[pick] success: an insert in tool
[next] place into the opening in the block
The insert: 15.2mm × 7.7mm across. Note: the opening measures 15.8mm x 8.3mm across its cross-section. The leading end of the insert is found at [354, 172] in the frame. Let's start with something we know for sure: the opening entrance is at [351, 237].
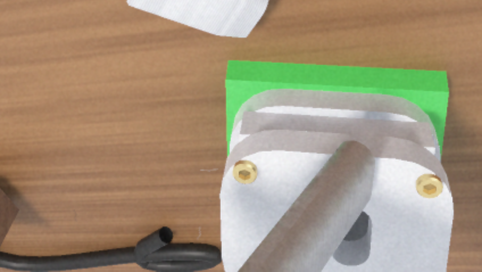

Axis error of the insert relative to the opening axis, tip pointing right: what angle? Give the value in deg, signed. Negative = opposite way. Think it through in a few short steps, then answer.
Tip at [354, 172]
20 mm back along its center line: [307, 236]
If it were straight, that would be at [359, 248]
The difference has a component of 51.9 px left
At about 5.81 px/mm, that's 51.9 / 5.81 = 8.9 mm
Its rear end leans asin(8.9 / 20) = 26° that way, so its tip points right
Final answer: 26
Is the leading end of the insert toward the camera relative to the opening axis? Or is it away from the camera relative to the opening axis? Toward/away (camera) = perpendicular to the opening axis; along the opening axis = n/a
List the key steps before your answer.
Tip at [354, 172], opening at [351, 237]
Gap along the axis ≈ 3.5 mm
Pushed straight in, it lands at [354, 161]
Its miss has a component of 76.0 px toward the camera
Scale that way ≈ 3.87 px/mm
Offset = 76.0 / 3.87 = 19.6 mm
Final answer: toward
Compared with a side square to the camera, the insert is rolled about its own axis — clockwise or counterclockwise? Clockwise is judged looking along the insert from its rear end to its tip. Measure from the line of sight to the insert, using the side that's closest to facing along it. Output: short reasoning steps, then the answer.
Across its tip, its midline runs from [337, 165] to [373, 180]
Square to the camera, that would run from [338, 159] to [371, 185]
So it's rolled about 22° counterclockwise
Final answer: counterclockwise
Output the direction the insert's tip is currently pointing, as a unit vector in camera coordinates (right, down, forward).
[0.58, -0.34, 0.74]
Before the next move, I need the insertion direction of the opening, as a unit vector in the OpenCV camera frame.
[0.15, -0.37, 0.91]
